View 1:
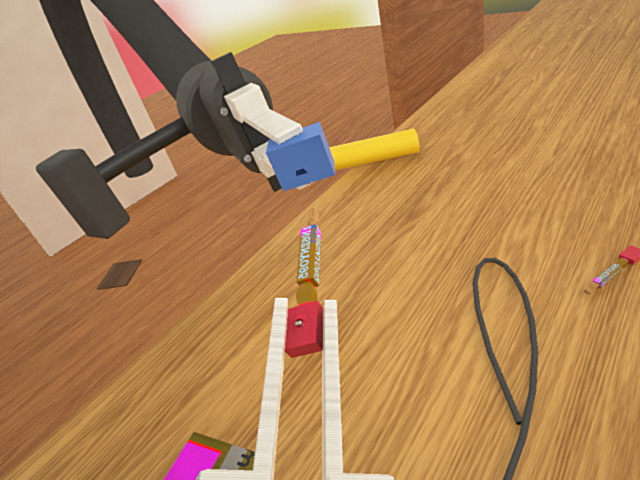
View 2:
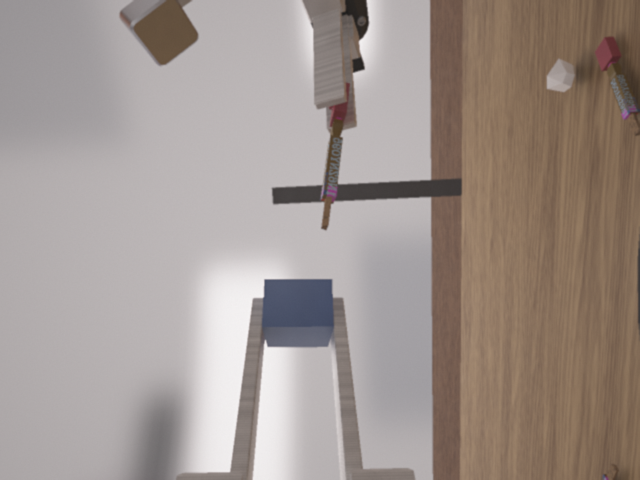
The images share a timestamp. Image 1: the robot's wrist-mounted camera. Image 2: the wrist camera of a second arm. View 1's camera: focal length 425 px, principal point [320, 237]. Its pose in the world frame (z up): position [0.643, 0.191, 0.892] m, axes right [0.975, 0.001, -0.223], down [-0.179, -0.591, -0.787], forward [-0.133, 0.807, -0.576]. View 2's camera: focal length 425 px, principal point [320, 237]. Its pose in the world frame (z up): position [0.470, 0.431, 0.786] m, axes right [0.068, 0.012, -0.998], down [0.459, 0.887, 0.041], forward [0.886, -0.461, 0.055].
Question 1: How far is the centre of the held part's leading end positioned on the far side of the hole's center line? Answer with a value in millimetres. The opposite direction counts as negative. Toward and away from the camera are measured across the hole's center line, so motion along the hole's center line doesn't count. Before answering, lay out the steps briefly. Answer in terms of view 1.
View 1: leading end at [312, 210], hole at [300, 172]
View 2: leading end at [324, 227], hole at [309, 291]
Let g be the gap along the axis, d the offset away from view 1's camera, and s the offset to the right in view 1
s ≈ 6.5 mm
In view 1 it looks 16.4 mm out along the axis: 0.46 g + 0.89 d - 0.03 s = 16.4
In view 2 it looks 25.1 mm out along the axis: 0.94 g + 0.13 d - 0.32 s = 25.1
Solving: g = 28.4 mm, d = 4.0 mm
=> 4.0

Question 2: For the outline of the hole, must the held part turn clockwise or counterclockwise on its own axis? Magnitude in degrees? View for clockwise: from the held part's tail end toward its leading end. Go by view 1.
Clockwise, 6°

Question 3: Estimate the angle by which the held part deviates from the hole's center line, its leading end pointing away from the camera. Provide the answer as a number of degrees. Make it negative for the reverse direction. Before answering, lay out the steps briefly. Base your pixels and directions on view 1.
If it were straight, the held part would be seen about 32° from end-on
It's seen about 41° from end-on
Its tail end leans 41 - 32 = 9° away from the camera, so its leading end points toward the camera
=> -9

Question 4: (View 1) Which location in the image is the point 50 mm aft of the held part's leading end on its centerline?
[306, 301]

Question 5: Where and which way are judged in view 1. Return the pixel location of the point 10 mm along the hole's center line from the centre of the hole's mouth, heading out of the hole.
[300, 181]

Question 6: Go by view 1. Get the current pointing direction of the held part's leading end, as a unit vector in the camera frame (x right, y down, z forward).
[0.03, -0.70, 0.72]

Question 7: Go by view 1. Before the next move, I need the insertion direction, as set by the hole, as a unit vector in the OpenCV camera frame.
[0.00, -0.59, 0.81]

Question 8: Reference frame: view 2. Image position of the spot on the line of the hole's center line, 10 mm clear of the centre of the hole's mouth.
[309, 265]

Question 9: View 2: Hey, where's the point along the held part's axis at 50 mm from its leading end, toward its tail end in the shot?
[337, 125]

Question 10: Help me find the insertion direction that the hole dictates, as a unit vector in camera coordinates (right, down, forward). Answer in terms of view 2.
[0.02, 0.89, -0.46]

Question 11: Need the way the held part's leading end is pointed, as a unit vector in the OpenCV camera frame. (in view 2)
[-0.11, 0.91, -0.40]

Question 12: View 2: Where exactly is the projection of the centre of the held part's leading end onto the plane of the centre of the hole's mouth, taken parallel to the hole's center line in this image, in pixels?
[326, 295]

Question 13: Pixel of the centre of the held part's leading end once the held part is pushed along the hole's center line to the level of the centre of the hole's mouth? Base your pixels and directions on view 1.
[313, 180]

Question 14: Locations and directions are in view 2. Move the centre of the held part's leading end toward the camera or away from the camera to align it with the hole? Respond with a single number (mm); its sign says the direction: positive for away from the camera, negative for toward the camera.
-4.6
